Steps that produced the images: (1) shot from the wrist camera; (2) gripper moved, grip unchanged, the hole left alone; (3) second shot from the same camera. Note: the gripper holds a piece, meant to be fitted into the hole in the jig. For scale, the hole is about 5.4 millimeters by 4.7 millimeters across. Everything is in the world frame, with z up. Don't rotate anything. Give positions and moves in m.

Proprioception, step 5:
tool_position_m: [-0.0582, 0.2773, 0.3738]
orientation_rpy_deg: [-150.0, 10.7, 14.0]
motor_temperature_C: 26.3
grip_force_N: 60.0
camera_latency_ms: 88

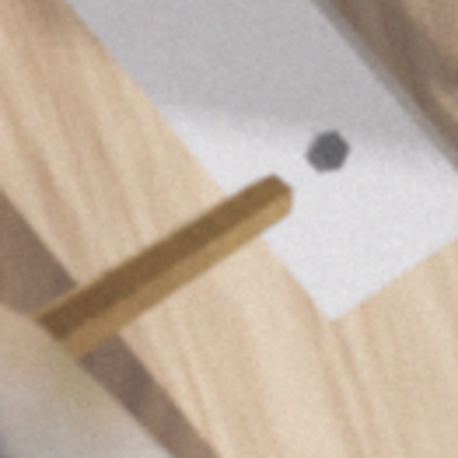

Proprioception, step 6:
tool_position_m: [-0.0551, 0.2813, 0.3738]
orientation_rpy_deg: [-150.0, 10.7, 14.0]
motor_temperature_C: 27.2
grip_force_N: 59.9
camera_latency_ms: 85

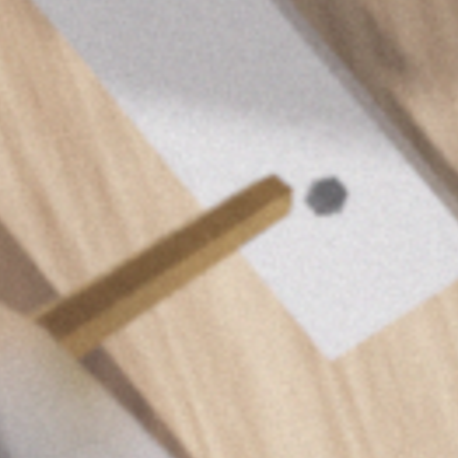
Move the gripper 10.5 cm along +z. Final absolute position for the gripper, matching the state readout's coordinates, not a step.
[-0.0551, 0.2813, 0.4788]
